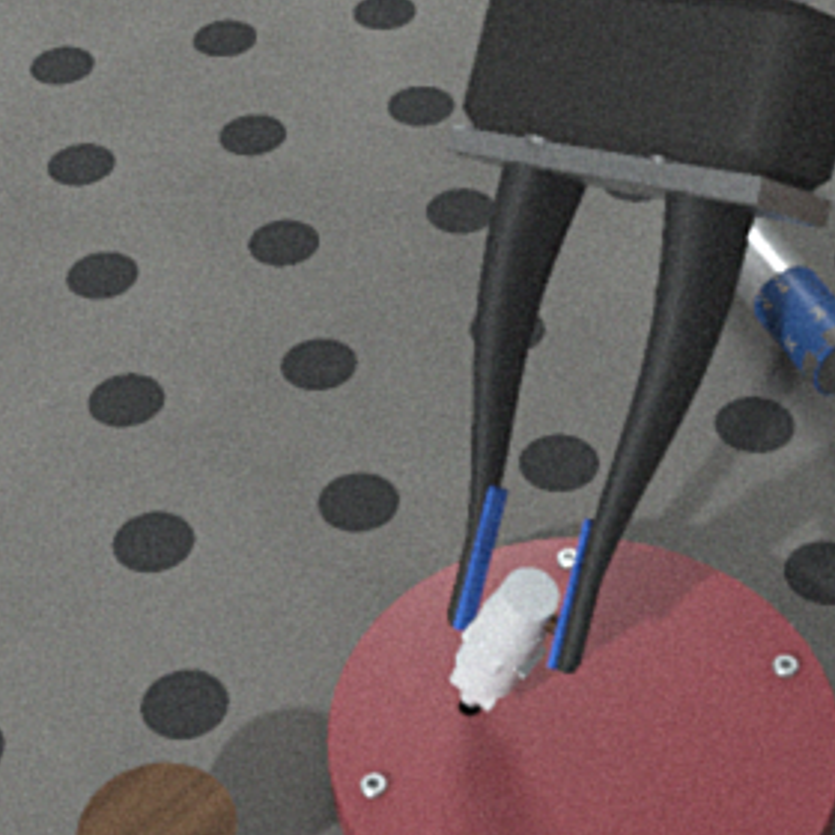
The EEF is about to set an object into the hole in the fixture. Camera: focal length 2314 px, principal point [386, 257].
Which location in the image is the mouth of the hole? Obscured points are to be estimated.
[469, 706]
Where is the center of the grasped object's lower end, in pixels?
[471, 695]
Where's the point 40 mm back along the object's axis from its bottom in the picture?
[519, 613]
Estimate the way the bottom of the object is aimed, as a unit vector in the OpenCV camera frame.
[-0.21, 0.56, 0.81]
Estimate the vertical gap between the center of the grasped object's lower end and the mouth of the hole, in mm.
2.0 mm
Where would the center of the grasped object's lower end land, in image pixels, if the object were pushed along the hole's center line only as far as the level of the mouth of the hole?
[471, 701]
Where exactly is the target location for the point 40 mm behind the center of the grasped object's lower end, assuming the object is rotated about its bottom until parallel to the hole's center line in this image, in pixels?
[466, 568]
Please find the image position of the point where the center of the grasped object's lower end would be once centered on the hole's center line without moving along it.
[469, 700]
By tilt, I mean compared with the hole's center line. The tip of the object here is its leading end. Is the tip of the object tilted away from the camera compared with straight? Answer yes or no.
yes
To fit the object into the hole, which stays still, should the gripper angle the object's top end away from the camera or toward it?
Angle the top end 15.0 degrees away from the camera.
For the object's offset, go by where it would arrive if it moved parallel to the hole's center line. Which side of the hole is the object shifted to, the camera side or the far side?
The far side, 1.3 mm.
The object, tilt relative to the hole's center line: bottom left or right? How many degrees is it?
left, 14.6°
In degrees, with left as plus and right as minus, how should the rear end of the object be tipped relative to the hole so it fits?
+14.6°
